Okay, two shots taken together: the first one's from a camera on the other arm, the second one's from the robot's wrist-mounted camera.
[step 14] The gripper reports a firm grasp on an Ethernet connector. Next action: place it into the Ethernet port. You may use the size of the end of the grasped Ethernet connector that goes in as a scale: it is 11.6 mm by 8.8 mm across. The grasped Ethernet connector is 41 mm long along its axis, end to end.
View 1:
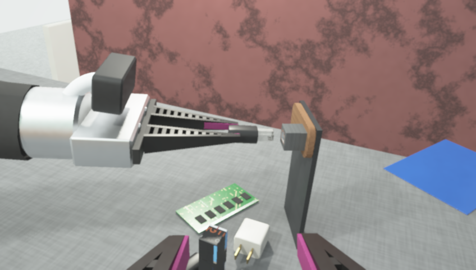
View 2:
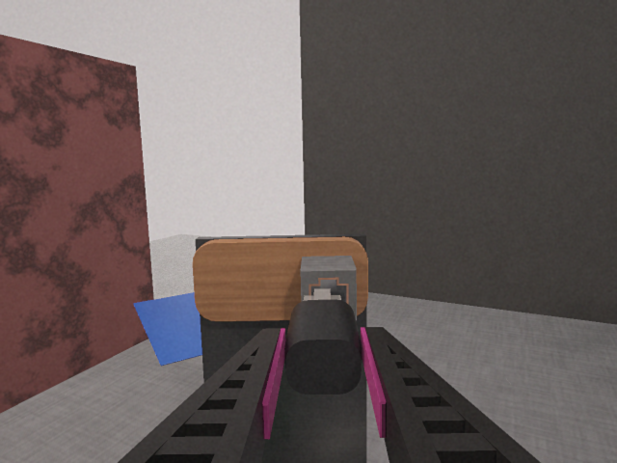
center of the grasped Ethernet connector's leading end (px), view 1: (272, 135)
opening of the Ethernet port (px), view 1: (282, 136)
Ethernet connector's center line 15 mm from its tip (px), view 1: (256, 134)
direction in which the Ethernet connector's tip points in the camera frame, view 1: [0.99, 0.04, 0.10]
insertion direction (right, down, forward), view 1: [1.00, 0.01, 0.10]
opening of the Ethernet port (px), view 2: (328, 295)
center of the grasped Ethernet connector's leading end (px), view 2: (322, 305)
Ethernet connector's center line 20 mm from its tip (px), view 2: (322, 329)
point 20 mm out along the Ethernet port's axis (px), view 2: (331, 318)
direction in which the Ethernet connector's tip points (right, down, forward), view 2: [0.01, -0.11, 0.99]
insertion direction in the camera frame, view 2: [-0.01, -0.14, 0.99]
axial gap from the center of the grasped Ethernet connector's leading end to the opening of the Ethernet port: 9.3 mm
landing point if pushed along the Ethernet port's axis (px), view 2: (321, 295)
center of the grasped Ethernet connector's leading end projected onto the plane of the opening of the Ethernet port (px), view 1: (282, 135)
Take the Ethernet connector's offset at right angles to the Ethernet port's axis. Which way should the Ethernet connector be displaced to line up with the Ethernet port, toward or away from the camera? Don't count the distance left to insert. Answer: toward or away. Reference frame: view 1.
toward
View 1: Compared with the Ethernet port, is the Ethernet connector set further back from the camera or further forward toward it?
Further back
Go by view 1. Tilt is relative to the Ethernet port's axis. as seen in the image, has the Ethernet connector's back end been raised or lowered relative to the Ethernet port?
it's been raised.
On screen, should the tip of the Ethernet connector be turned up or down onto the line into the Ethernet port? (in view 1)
up
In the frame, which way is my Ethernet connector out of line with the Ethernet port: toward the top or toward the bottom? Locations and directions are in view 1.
top
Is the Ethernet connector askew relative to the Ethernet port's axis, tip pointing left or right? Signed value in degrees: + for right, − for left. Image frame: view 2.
1
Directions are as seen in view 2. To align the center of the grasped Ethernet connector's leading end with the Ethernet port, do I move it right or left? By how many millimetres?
2.4 mm right
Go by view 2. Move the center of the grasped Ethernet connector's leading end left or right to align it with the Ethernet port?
right
